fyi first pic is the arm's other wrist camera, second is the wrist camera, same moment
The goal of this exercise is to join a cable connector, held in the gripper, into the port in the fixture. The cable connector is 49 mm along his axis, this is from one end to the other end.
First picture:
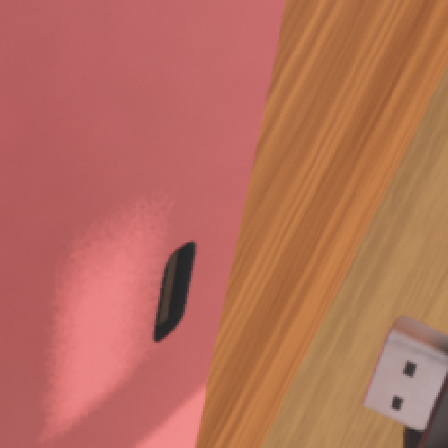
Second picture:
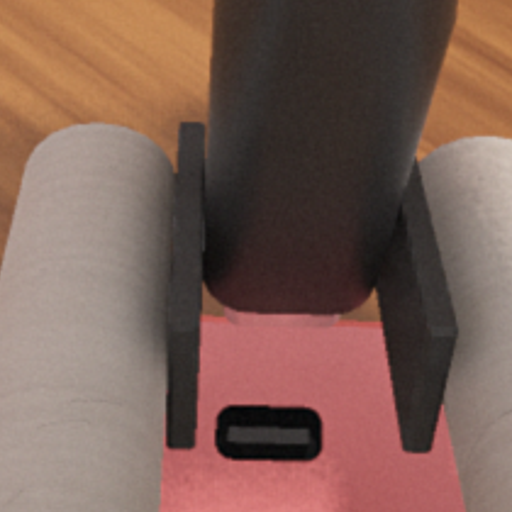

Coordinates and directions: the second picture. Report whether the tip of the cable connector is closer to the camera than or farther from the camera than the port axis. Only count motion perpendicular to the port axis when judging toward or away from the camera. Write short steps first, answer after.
The second picture: tip at (281, 302), port at (269, 432)
The first picture: tip at (381, 359), port at (174, 292)
Let g be the gap along the axis, d the offset away from the second picture's camera, and s the offset to the right in the second picture
s ≈ -0.7 mm
In the second picture it looks 11.9 mm out along the axis: 0.35 g + 0.94 d + 0.01 s = 11.9
In the first picture it looks 22.3 mm out along the axis: 0.92 g + 0.34 d + 0.19 s = 22.3
Solving: g = 22.8 mm, d = 4.2 mm
Answer: Farther
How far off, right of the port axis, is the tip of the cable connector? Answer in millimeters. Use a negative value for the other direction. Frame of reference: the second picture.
-0.7
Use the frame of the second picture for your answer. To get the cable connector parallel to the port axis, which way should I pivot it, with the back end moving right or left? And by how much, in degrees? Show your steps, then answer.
Tip at (281, 302)
30 mm back along its center line: (315, 106)
If it were straight, that would be at (307, 115)
The difference has a component of 6.0 px right
At about 13.71 px/mm, that's 6.0 / 13.71 = 0.4 mm
Its back end leans asin(0.4 / 30) = 1° that way, so its tip points left
Answer: Left, 1°
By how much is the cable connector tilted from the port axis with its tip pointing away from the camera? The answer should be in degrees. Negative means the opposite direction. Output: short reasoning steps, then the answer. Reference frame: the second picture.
Tip at (281, 302)
30 mm back along its center line: (315, 106)
If it were straight, that would be at (307, 115)
The difference has a component of 10.8 px farther from the camera
At about 11.01 px/mm, that's 10.8 / 11.01 = 1.0 mm
Its back end leans asin(1.0 / 30) = 2° that way, so its tip points closer to the camera
Answer: -2
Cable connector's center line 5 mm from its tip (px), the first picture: (423, 378)
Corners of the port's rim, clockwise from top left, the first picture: (165, 257), (198, 235), (182, 323), (150, 349)
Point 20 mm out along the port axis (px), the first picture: (342, 369)
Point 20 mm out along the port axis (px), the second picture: (280, 357)
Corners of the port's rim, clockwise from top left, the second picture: (216, 403), (322, 406), (323, 462), (213, 459)
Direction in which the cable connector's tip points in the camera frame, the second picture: [-0.07, 0.61, 0.79]
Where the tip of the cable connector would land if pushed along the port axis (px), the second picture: (268, 394)
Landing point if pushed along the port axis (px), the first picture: (196, 275)
